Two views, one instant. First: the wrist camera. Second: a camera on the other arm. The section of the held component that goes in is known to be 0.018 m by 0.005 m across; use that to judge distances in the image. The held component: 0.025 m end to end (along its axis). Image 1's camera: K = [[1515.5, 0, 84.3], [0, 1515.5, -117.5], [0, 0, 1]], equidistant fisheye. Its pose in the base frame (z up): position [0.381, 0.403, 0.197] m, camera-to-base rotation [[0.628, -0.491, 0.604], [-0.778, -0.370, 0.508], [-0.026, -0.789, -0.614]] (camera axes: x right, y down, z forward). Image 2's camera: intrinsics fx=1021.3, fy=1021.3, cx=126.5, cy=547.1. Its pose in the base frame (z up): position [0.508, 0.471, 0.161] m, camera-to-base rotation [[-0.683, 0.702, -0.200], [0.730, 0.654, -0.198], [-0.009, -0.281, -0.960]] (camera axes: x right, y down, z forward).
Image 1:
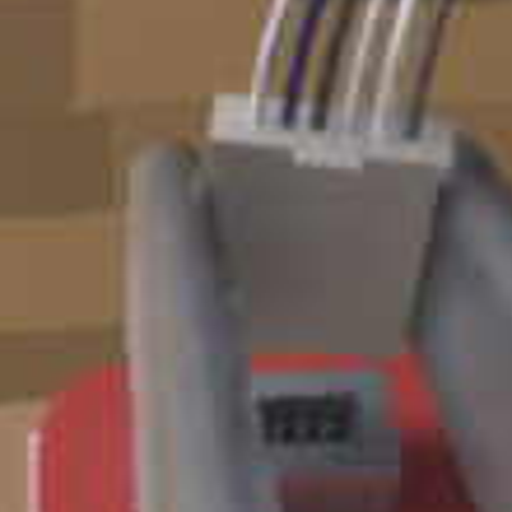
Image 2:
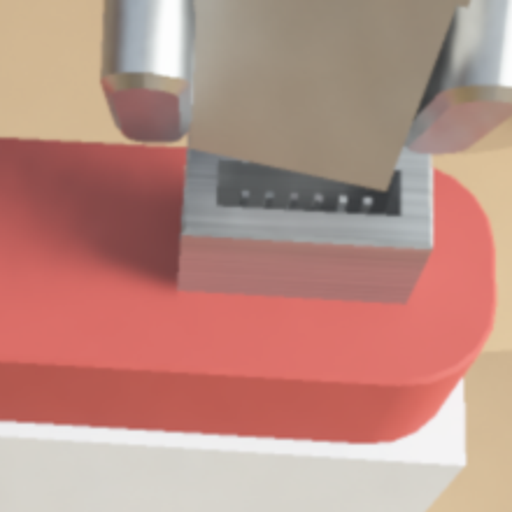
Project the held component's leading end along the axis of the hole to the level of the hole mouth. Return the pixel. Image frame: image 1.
[294, 390]
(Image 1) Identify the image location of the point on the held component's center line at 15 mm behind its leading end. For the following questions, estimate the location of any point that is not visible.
[320, 217]
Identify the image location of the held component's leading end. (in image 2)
[292, 147]
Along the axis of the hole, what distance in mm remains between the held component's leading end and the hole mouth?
10.3 mm
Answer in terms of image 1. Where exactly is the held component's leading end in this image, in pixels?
[303, 330]
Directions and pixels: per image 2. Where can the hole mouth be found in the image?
[308, 187]
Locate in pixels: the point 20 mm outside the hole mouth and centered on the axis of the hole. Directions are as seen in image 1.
[280, 298]
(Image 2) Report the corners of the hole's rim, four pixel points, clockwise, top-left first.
[218, 159], [401, 169], [401, 216], [215, 206]
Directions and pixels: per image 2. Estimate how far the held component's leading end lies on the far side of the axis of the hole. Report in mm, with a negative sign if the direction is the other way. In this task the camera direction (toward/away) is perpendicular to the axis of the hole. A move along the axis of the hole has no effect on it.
-3.8
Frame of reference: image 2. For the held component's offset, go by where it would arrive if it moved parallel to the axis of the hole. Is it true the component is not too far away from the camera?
Yes
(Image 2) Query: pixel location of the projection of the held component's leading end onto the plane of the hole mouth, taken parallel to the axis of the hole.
[277, 214]
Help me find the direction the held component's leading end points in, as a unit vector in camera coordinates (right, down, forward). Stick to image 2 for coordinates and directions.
[0.04, 0.21, 0.98]
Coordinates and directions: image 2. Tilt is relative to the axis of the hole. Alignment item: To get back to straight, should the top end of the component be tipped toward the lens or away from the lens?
The top end should be tipped 5° away from the lens.
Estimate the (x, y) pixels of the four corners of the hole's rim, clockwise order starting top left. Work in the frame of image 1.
[167, 400], [358, 392], [364, 440], [169, 448]
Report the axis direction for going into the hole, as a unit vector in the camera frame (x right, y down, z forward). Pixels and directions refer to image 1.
[0.03, 0.79, 0.61]
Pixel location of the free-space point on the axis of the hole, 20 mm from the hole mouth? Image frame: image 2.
[348, 36]
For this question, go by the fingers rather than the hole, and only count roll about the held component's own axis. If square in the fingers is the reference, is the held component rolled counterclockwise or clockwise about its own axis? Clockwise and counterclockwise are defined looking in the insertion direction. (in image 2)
Clockwise
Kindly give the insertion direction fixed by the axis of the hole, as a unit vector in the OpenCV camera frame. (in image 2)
[0.01, 0.28, 0.96]
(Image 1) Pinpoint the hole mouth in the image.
[265, 421]
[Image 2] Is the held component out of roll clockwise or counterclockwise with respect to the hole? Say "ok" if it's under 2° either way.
Clockwise
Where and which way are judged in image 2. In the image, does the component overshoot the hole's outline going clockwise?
Yes.
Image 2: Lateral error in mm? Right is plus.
-2.4 mm
